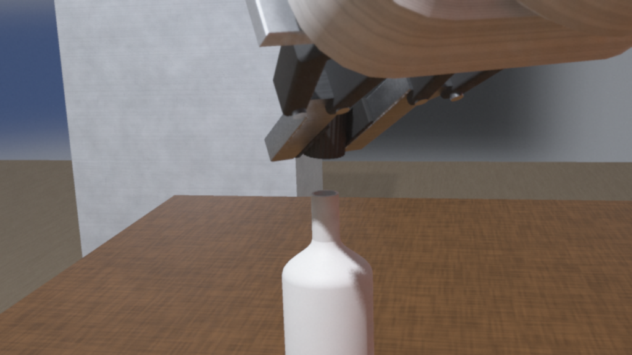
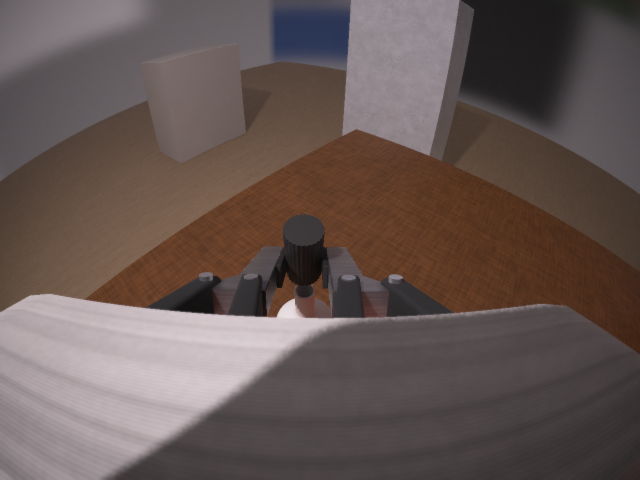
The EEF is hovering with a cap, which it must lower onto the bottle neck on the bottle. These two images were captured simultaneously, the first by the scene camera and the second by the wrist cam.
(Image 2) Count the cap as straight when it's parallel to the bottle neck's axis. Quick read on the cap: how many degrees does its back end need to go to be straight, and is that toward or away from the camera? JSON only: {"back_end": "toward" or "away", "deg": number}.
{"back_end": "away", "deg": 7.4}

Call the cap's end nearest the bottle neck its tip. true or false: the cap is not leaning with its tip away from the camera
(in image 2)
false

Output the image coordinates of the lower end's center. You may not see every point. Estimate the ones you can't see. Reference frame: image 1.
(323, 152)

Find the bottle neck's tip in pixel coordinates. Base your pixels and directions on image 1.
(324, 193)

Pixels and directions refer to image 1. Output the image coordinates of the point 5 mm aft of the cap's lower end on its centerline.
(324, 140)

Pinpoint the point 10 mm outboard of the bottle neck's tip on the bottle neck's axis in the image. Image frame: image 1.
(324, 167)

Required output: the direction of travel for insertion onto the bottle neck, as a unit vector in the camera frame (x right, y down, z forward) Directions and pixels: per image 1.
[0.03, 0.97, 0.23]

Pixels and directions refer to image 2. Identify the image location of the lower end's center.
(303, 271)

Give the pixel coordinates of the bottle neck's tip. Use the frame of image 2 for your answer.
(304, 290)

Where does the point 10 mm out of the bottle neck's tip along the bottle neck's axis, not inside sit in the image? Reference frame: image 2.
(304, 278)

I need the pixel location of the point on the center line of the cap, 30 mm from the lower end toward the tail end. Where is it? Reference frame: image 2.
(303, 229)

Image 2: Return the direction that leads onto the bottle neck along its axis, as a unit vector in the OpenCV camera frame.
[-0.03, 0.72, 0.70]

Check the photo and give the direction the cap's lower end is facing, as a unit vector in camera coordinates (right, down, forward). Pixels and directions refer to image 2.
[-0.04, 0.62, 0.78]

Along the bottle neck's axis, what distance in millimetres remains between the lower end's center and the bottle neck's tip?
15.6 mm

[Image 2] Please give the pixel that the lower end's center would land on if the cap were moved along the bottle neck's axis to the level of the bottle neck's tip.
(304, 290)

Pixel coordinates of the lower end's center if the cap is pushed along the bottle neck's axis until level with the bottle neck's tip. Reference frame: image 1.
(324, 193)
